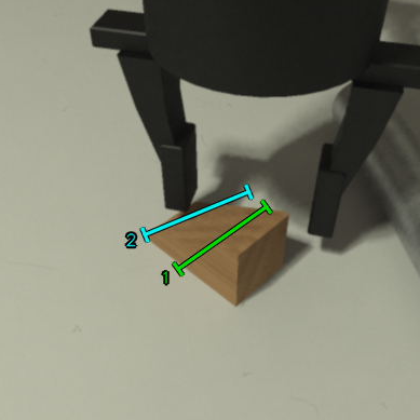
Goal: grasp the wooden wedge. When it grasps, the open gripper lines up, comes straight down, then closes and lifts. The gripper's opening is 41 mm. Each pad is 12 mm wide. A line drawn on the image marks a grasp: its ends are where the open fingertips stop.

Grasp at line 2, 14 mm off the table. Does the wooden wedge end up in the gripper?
No
